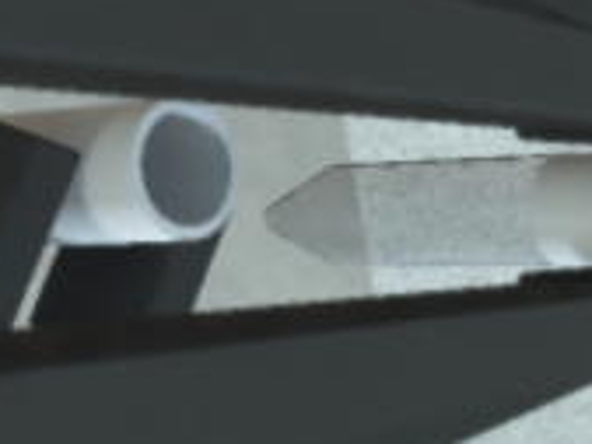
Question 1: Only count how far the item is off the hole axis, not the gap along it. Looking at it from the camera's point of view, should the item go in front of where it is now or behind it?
behind

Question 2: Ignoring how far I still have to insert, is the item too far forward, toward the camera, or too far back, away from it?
It's too far forward.

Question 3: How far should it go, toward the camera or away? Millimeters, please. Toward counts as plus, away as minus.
-3 mm

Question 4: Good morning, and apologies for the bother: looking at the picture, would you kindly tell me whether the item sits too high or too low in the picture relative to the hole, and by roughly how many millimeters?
Too low, by 6 mm
